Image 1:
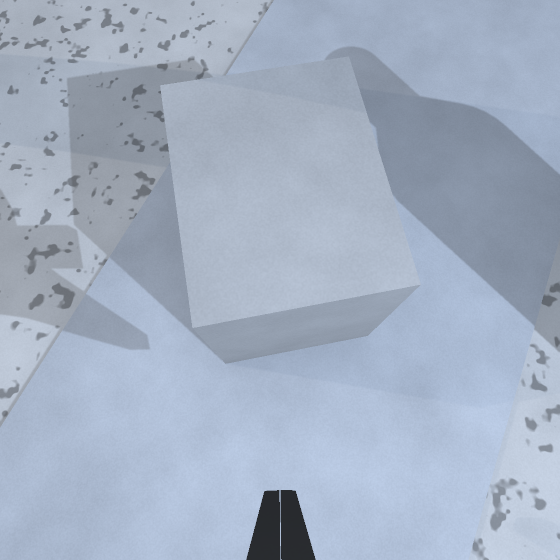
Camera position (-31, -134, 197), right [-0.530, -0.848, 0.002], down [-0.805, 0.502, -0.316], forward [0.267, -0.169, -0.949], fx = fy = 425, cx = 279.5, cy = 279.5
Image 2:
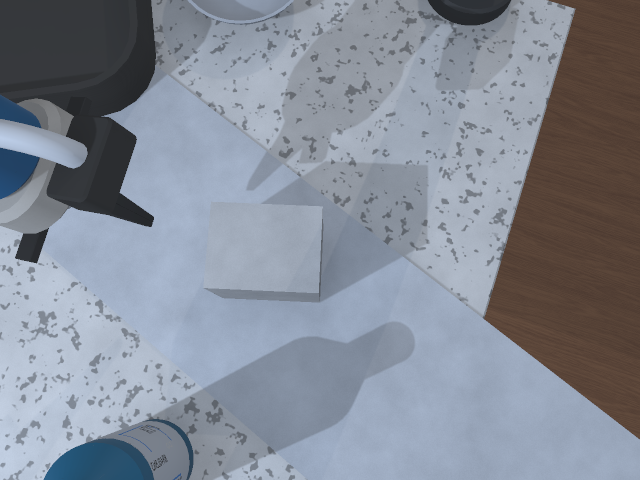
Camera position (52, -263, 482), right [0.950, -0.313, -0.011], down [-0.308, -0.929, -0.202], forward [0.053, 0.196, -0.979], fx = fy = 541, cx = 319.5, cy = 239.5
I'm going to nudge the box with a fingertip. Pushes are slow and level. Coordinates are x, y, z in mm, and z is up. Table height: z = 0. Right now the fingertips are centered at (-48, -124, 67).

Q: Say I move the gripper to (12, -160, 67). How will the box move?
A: It slides along with almost no turn.
